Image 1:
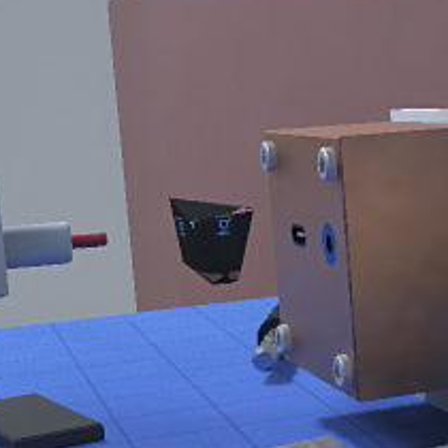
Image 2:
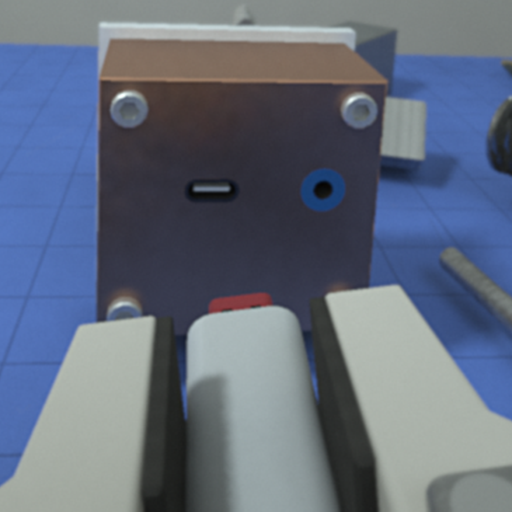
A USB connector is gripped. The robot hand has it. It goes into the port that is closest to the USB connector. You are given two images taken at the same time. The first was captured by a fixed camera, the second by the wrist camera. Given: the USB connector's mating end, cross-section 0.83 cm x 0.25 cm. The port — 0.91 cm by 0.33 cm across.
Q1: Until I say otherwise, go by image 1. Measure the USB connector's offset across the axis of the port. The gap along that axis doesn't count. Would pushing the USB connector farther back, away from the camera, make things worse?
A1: No
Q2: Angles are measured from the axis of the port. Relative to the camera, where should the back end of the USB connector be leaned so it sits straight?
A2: Toward the camera
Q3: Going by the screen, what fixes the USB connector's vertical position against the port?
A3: Bring it lower
